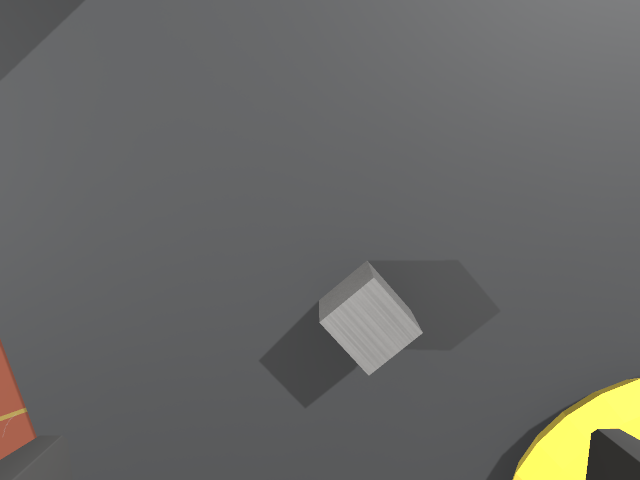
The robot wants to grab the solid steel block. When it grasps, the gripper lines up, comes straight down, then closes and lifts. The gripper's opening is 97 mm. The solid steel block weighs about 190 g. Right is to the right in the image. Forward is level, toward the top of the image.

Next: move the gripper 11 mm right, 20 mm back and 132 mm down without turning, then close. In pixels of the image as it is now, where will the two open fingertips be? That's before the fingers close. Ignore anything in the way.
[237, 317] and [453, 315]

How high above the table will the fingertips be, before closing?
5 mm

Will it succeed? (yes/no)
yes
